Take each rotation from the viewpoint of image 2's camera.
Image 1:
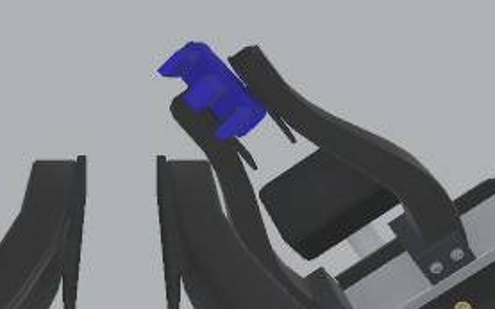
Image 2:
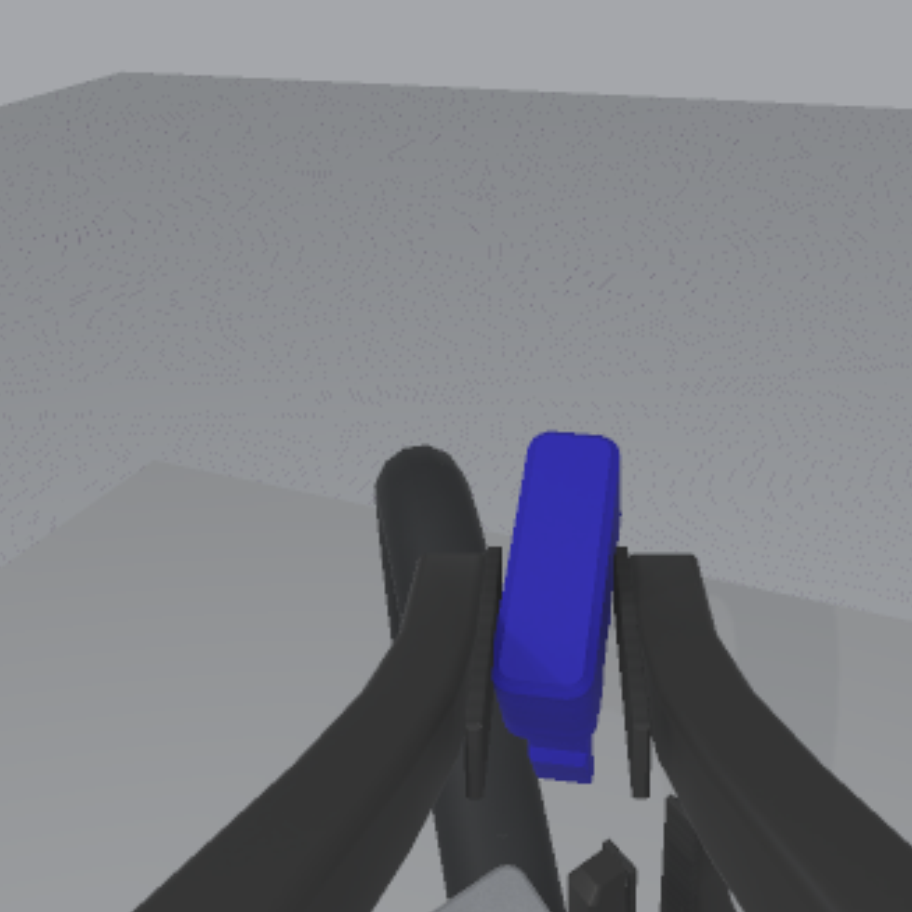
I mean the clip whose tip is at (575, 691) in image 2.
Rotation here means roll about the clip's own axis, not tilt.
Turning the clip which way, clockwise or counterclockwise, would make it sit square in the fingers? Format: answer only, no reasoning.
Counterclockwise
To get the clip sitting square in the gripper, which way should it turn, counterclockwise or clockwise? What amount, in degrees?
8 deg counterclockwise
